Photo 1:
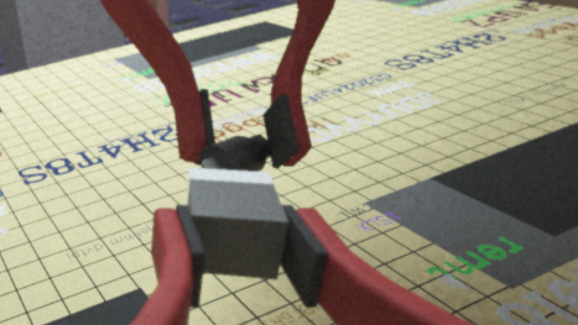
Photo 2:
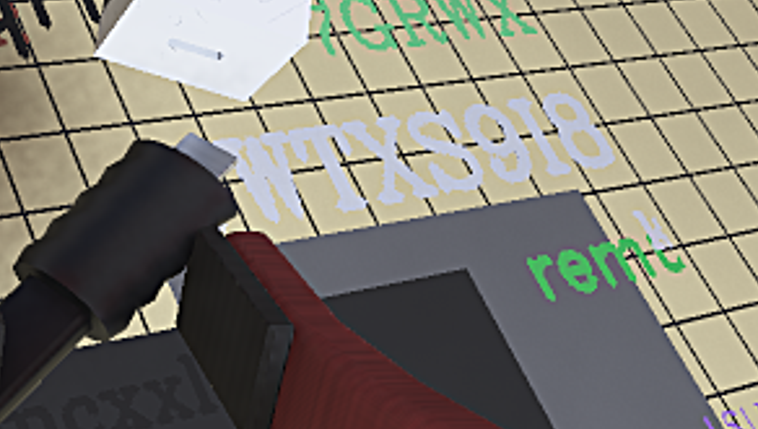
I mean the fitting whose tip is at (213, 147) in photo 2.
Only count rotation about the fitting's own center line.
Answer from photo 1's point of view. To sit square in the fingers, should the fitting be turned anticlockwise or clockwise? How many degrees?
25° anticlockwise
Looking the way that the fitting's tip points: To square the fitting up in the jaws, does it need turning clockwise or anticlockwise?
Clockwise
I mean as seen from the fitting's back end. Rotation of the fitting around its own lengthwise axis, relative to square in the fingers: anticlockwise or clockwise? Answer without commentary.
Anticlockwise
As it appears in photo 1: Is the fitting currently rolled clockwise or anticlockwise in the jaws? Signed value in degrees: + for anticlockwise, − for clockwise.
-25
